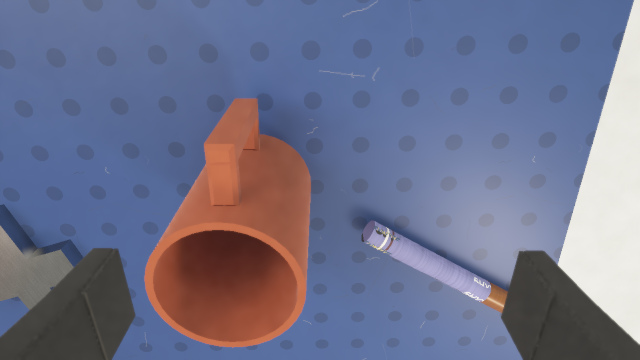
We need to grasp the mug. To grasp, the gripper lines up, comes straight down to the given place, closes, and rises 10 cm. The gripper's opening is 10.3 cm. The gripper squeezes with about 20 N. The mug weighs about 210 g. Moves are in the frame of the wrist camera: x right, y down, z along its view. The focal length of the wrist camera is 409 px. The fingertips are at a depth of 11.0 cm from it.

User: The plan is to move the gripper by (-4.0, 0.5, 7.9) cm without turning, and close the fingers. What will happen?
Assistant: It's held firmly, and lifts cleanly.
